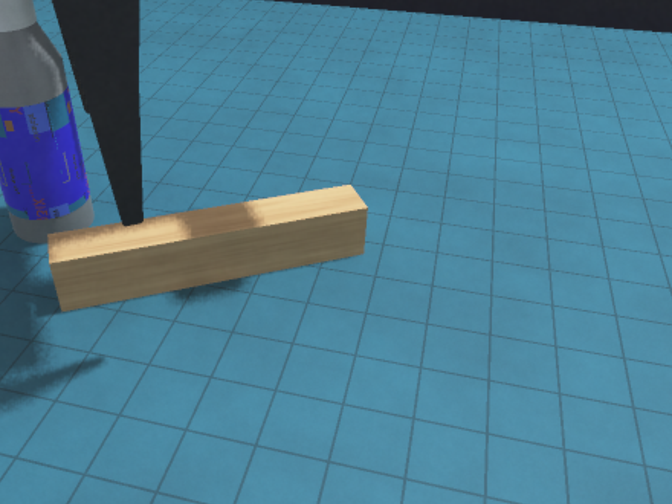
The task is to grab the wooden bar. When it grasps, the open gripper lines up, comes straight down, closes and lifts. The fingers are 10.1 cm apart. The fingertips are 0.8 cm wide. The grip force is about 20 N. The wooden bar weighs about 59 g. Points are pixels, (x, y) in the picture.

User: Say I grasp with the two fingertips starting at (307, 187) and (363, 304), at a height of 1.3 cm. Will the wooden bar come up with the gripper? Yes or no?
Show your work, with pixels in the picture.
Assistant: Way in: clear.
The fingers overlap it by 1.6 cm from their tips.
Width at the pads: 2.3 cm
Once gripped, the pads press on it head-on.
Weight: about 59 g
Center of mass: (214, 244), 5.9 cm horizontally from the middle of where it's gripped
The pads can hold that.
Answer: Yes
